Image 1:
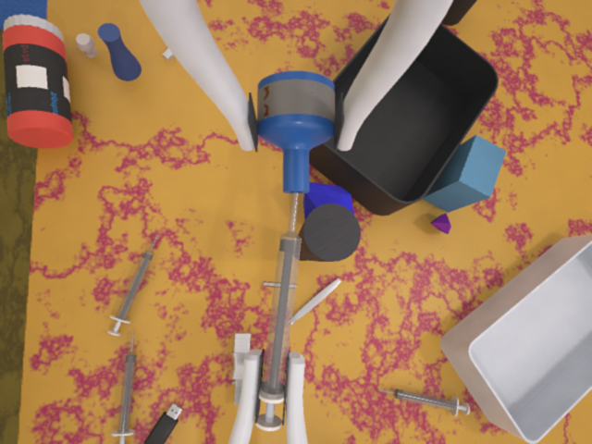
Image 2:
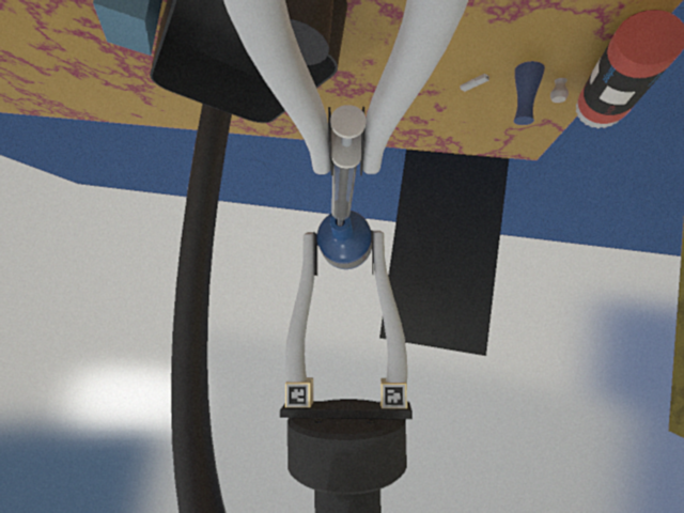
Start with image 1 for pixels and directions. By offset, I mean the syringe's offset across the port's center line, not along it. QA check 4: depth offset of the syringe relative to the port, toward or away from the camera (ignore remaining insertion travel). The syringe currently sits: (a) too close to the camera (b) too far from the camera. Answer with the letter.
a
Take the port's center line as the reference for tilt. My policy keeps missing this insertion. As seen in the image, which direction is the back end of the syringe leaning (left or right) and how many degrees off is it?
Left, 7 degrees
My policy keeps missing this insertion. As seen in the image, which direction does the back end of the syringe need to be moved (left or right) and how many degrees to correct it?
Right, 7 degrees
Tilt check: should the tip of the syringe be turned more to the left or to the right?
left
